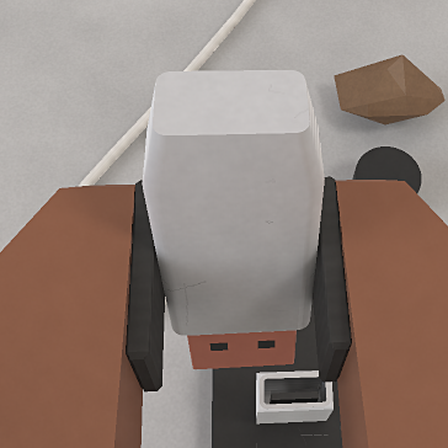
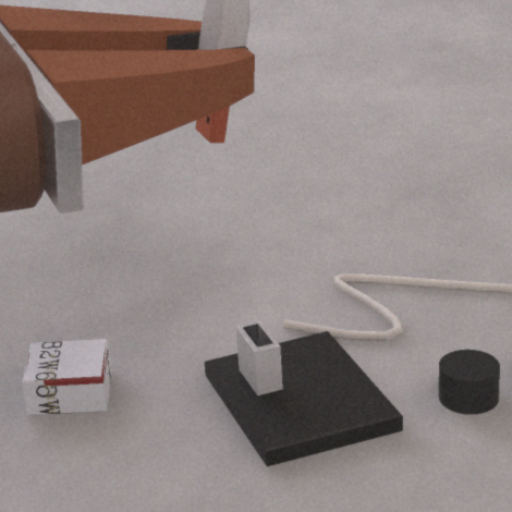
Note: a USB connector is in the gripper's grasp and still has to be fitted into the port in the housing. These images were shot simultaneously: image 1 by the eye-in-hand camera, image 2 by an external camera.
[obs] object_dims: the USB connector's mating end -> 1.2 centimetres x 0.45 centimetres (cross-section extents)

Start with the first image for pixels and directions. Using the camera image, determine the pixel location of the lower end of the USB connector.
(243, 350)

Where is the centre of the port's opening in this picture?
(295, 390)

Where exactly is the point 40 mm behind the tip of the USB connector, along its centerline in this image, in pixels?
(232, 112)

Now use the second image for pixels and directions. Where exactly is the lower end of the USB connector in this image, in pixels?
(209, 136)

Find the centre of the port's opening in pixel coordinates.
(257, 335)

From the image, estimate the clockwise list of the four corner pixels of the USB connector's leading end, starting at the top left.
(194, 129), (209, 129), (224, 143), (209, 143)

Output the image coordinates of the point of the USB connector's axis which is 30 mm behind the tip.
(224, 30)

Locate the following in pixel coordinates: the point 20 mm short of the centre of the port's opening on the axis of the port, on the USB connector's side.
(253, 276)

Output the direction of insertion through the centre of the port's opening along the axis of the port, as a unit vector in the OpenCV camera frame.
[0.11, 0.88, 0.46]

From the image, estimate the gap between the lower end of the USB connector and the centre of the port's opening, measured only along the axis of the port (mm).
61.3 mm

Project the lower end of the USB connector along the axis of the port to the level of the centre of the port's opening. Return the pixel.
(224, 324)

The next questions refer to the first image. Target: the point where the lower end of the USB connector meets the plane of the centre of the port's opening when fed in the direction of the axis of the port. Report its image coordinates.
(244, 426)

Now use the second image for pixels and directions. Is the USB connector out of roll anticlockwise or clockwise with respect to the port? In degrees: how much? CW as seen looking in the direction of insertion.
anticlockwise, 1 degree

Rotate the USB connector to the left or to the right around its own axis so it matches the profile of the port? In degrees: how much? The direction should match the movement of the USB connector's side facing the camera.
left, 1 degree

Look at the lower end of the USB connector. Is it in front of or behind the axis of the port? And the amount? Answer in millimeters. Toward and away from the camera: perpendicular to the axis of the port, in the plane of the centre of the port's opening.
behind, 7.5 mm

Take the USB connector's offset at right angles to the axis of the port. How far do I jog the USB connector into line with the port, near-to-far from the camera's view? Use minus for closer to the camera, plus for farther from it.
-7.5 mm

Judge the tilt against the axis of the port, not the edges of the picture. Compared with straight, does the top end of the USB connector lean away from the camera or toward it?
away

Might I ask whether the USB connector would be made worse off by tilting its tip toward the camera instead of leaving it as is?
Yes

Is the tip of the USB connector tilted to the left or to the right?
The tip is tilted to the left.

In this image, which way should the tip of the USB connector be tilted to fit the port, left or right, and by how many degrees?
Right, 12 degrees

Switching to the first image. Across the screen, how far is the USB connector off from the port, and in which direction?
9.8 mm to the left
